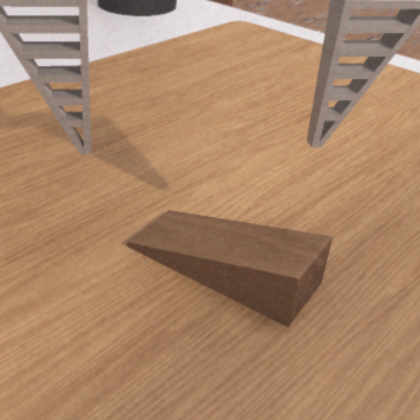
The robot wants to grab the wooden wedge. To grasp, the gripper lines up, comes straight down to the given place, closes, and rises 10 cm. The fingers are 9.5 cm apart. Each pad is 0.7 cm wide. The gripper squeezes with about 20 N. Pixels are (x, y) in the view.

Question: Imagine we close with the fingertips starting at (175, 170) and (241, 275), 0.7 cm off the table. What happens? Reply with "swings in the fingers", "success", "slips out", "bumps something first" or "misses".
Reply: bumps something first
